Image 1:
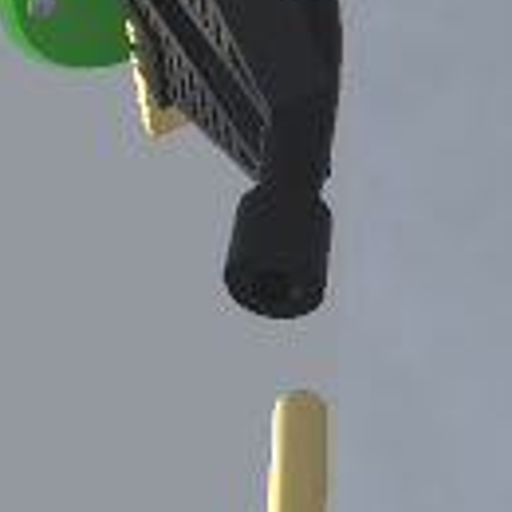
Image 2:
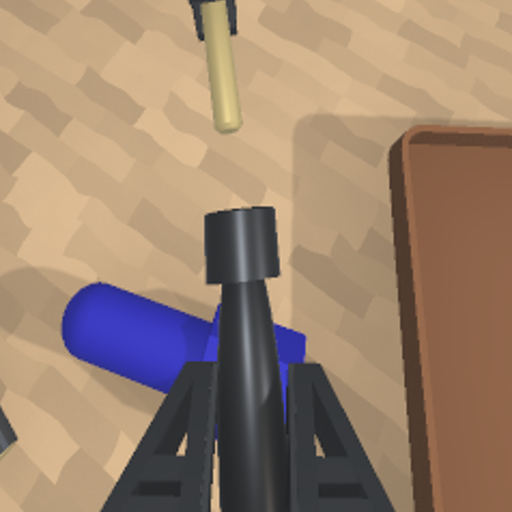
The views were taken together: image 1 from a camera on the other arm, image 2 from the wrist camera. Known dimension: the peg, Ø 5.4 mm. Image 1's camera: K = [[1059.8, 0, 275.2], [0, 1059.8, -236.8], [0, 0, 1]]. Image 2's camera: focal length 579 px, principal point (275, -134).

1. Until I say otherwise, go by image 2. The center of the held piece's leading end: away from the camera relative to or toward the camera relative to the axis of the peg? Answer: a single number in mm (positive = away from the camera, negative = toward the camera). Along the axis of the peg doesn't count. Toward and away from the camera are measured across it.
-4
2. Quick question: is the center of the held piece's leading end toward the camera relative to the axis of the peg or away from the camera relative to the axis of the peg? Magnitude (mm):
toward, 4 mm
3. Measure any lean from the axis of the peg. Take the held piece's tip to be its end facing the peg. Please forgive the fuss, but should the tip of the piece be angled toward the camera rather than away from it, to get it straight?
No
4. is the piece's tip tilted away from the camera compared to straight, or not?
no
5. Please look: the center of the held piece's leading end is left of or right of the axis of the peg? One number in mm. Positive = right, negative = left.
0
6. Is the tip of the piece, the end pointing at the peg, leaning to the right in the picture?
Yes
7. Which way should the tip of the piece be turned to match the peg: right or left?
Left
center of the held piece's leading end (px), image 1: (273, 287)
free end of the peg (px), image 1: (301, 401)
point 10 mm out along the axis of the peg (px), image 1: (305, 317)
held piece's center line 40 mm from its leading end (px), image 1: (311, 46)
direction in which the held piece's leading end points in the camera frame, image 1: [-0.14, 0.46, -0.88]
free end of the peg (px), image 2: (229, 131)
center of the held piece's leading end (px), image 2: (239, 210)
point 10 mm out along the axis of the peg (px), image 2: (236, 189)
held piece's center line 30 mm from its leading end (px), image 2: (253, 457)
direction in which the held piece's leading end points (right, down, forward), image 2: [-0.10, -0.82, 0.56]
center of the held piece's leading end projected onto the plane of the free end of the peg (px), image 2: (228, 125)
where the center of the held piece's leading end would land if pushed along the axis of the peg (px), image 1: (264, 399)
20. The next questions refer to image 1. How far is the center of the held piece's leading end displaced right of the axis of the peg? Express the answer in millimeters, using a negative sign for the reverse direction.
-4
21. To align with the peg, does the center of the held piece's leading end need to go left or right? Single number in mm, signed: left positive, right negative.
-4
